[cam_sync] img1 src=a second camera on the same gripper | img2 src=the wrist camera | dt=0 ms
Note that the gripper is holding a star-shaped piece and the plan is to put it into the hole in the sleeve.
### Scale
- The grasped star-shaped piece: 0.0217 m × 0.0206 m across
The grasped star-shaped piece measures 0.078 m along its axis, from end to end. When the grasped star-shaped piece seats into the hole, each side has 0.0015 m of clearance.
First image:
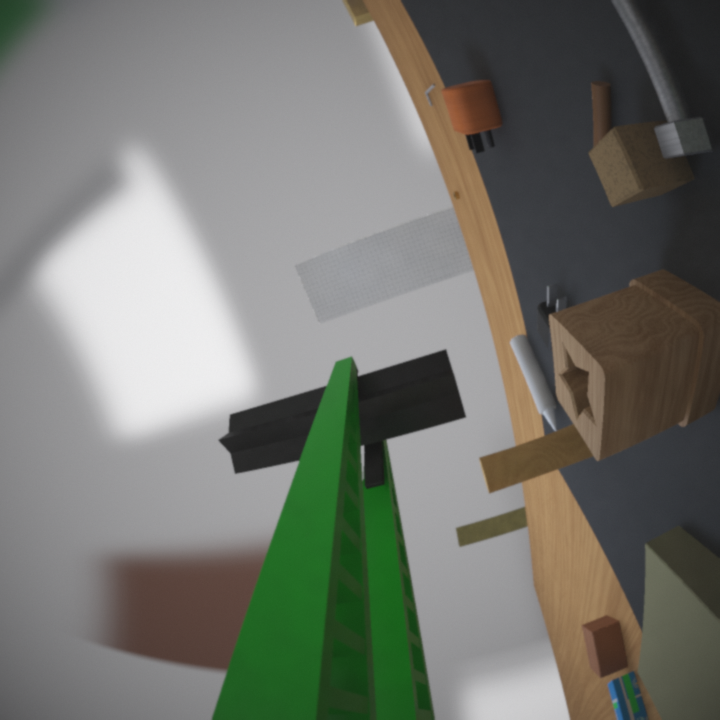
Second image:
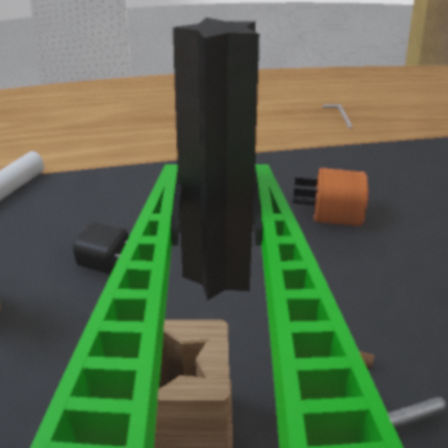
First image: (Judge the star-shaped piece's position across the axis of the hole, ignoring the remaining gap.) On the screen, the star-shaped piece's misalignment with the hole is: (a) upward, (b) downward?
(a) upward

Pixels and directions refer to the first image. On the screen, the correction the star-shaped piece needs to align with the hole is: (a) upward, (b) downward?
(b) downward

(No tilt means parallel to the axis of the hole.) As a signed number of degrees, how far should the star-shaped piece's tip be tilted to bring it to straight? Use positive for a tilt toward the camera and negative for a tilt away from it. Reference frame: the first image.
-2°

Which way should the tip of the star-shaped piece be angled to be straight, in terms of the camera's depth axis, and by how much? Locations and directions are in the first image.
Away from the camera, 2°

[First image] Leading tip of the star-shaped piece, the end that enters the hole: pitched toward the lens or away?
Toward the lens

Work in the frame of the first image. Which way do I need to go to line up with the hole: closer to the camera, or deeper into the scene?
Deeper into the scene.
